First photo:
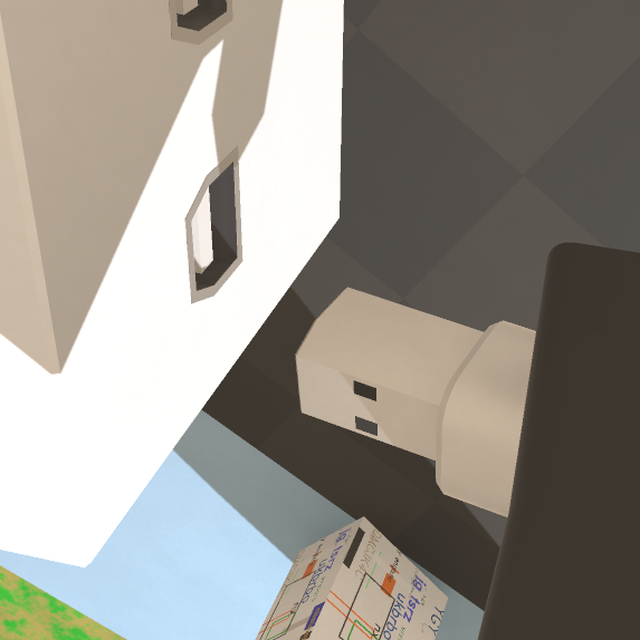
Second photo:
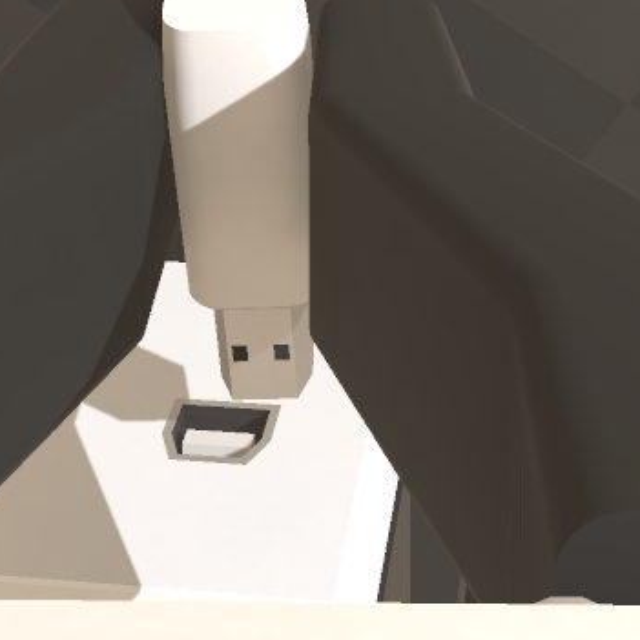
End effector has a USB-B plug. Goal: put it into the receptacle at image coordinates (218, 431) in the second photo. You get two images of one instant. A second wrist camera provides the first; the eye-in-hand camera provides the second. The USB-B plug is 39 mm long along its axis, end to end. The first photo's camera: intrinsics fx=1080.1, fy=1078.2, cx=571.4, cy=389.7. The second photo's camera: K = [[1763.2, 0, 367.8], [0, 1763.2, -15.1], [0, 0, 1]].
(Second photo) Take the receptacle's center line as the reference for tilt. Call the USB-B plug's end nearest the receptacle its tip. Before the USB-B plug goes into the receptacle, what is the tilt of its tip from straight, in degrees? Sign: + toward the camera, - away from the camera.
-11.7°
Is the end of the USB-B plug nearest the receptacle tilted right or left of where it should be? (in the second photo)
right
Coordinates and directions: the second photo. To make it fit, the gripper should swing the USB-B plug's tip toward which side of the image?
Left
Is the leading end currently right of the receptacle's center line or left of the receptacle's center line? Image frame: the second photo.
Right
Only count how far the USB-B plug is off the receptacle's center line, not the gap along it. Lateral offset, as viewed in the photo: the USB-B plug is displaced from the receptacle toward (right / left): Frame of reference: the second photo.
Right
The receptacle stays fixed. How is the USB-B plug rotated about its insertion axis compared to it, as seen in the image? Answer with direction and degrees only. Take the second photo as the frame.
counterclockwise 6.8 degrees
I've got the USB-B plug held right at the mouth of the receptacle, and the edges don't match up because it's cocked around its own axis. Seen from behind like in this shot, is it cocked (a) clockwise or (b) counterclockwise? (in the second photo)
b
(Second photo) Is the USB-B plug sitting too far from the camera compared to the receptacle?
No
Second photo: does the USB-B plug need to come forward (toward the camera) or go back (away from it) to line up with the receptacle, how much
back, 5.8 mm
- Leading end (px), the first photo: (322,354)
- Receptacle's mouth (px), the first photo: (215,232)
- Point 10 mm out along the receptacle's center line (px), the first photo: (343,258)
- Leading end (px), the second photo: (267,370)
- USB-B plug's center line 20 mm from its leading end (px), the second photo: (250,193)
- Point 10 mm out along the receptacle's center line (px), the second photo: (214,337)
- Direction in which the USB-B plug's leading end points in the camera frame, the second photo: [0.04, 0.84, 0.54]
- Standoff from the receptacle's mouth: 10.0 mm
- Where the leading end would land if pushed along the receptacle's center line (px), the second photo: (270,466)
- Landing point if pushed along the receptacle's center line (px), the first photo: (193,328)
